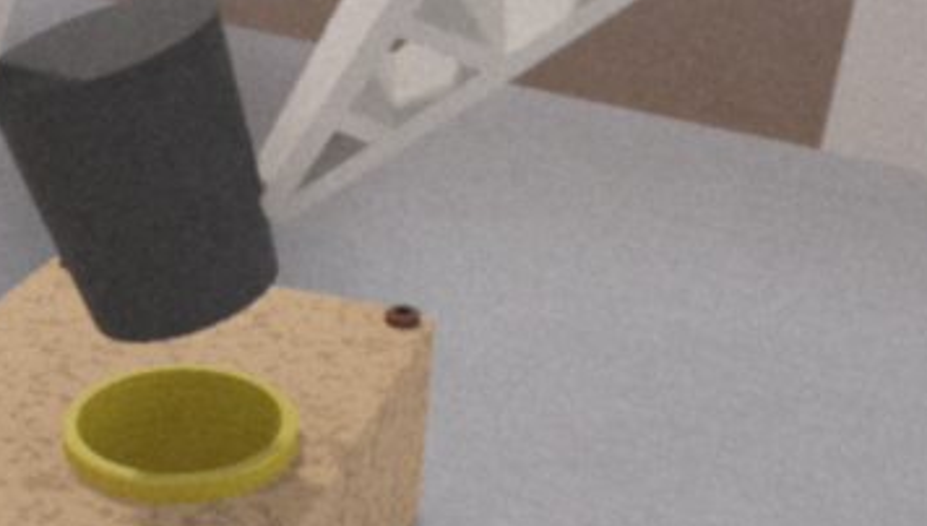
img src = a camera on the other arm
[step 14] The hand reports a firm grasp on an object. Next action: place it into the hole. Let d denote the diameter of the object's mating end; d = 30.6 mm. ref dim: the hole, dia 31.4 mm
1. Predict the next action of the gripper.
Tilt the object's back end 16° to the right, pivoting on its lower end. Shift the object 1.4 mm to the left and 1.2 mm away from the viewer. Then guide it straight in.

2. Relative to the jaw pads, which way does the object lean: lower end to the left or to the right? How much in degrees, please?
39° right

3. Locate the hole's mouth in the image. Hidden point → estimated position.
(179, 418)

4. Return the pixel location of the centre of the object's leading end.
(185, 290)

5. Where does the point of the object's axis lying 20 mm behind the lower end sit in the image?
(140, 162)

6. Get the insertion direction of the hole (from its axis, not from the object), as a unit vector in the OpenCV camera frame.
[0.00, 0.85, 0.53]

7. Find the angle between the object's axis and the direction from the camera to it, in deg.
65

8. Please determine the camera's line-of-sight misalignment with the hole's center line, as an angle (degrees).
60

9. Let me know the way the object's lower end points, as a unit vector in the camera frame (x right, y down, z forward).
[0.29, 0.80, 0.53]

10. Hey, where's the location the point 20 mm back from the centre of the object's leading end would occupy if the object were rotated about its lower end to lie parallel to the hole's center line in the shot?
(182, 155)

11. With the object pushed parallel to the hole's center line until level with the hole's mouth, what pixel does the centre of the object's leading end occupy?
(189, 421)

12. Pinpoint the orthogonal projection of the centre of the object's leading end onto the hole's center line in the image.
(175, 287)
